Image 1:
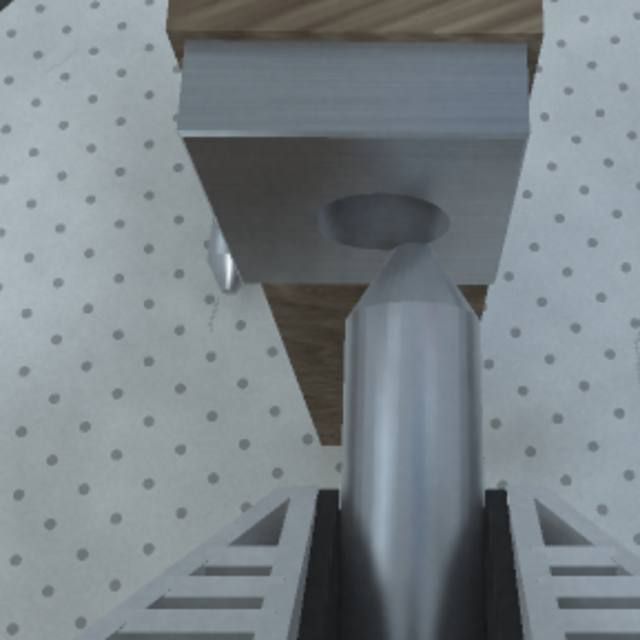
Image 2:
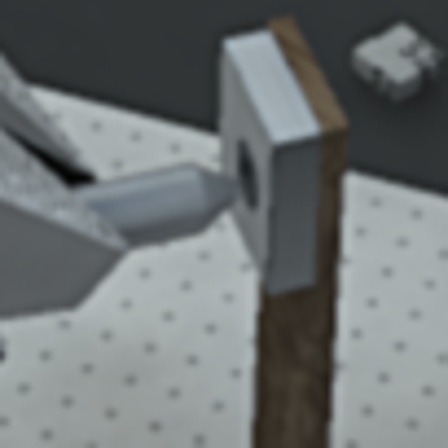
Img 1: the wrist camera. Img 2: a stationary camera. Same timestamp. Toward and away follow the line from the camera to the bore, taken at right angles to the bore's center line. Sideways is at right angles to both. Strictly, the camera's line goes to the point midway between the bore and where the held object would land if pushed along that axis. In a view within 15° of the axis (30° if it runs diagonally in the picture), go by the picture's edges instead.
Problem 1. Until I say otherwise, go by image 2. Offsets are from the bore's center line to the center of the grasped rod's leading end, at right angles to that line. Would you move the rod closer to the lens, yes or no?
No
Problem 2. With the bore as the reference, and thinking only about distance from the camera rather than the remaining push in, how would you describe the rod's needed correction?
Further from the camera
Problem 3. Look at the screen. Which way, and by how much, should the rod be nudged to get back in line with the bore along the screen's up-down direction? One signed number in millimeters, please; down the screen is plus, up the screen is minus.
-2 mm
